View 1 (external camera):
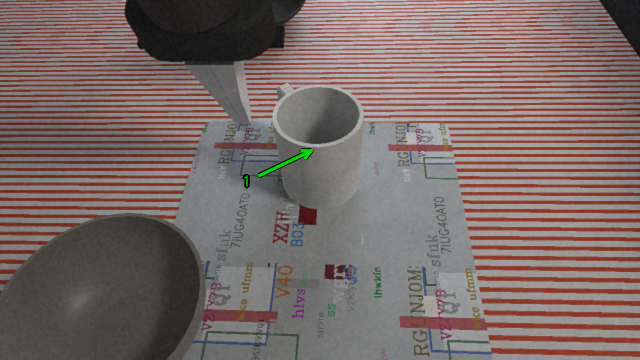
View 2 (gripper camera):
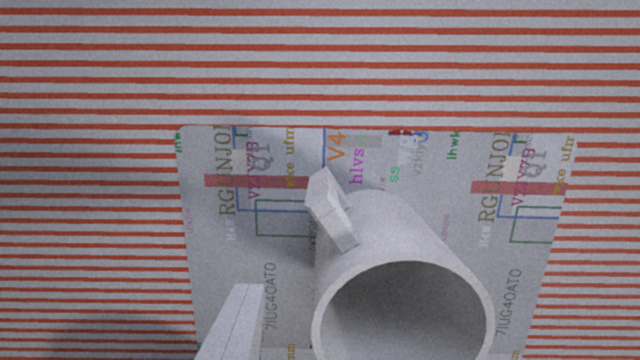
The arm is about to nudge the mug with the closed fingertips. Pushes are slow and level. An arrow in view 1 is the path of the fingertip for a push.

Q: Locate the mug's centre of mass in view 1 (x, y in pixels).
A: (316, 148)
